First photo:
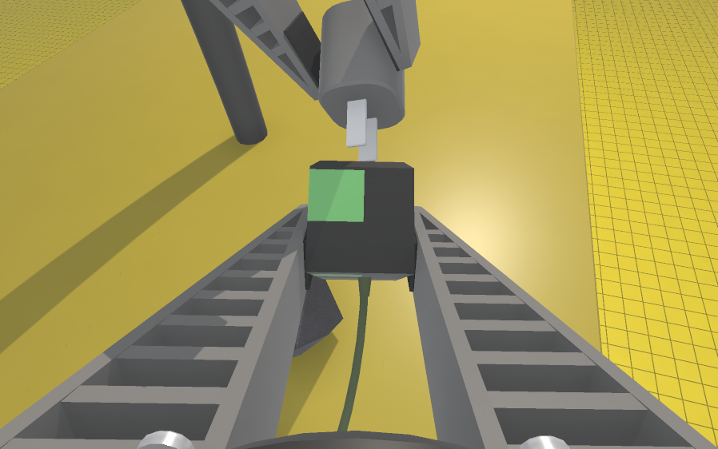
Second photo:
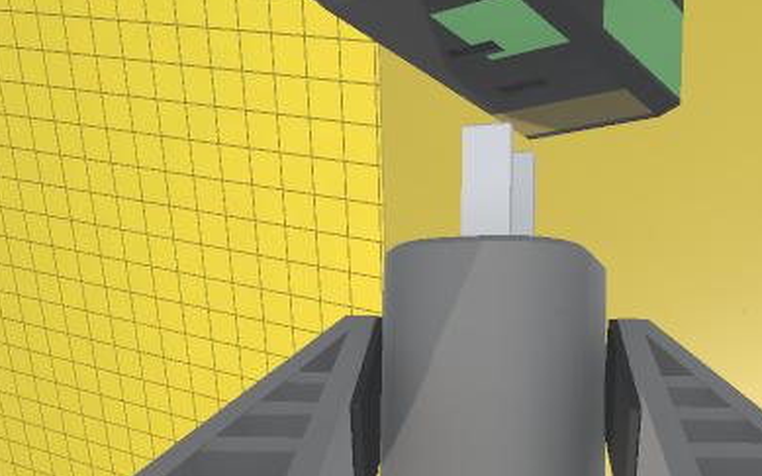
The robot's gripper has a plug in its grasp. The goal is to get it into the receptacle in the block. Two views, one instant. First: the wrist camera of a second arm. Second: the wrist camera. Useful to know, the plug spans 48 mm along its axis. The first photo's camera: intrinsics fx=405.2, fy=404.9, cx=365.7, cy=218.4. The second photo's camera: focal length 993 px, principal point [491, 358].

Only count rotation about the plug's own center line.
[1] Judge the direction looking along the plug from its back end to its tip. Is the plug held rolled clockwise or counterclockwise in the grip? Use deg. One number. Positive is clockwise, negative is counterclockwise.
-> -15
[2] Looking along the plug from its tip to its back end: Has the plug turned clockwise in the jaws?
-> yes
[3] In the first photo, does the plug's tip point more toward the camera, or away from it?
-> toward
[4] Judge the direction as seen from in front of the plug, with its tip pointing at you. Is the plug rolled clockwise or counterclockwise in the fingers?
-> clockwise
